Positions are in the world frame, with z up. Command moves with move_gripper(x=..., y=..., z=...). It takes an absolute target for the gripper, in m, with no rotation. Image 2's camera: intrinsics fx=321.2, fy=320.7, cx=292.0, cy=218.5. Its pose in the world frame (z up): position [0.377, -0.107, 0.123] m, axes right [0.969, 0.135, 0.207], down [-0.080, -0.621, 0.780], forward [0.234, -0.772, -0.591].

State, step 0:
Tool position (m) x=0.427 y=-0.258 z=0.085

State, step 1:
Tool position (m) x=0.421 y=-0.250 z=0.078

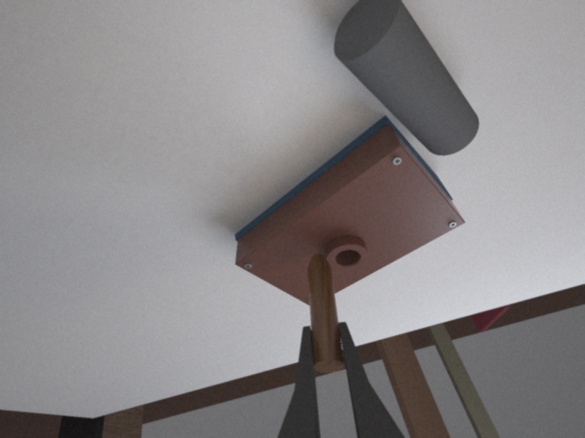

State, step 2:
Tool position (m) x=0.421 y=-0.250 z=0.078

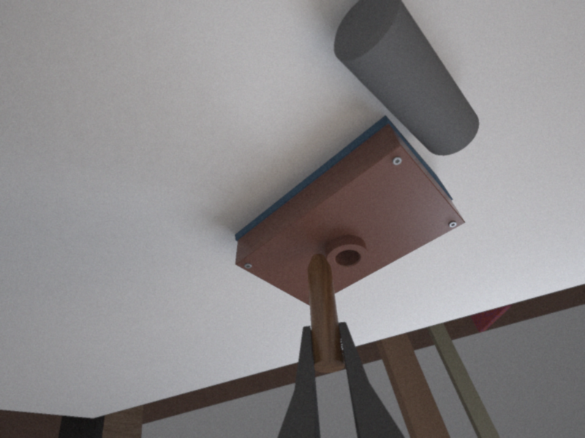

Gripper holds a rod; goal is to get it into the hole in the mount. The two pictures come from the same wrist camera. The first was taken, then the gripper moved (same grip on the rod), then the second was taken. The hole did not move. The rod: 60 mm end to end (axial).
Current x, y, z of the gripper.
x=0.421 y=-0.250 z=0.078
